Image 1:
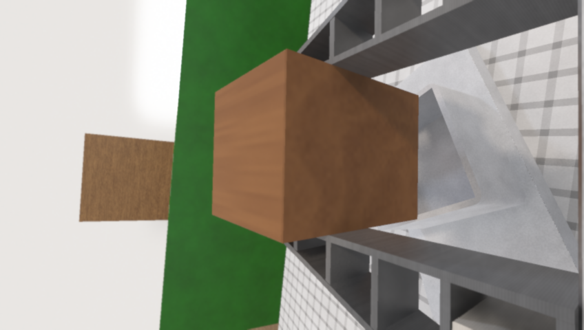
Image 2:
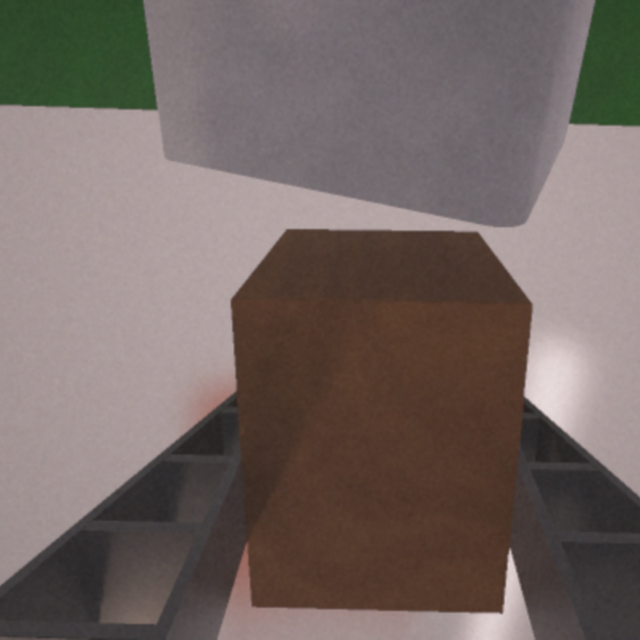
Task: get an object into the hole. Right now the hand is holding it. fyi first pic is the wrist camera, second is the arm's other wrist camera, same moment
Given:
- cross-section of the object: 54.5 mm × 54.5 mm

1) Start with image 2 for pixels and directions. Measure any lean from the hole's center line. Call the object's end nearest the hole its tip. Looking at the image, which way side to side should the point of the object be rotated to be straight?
Right

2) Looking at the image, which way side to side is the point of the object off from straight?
Left

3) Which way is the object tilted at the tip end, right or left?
Left

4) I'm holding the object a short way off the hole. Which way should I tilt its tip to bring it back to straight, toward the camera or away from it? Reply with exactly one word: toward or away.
toward

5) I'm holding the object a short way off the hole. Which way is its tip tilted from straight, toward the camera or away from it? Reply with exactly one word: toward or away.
away
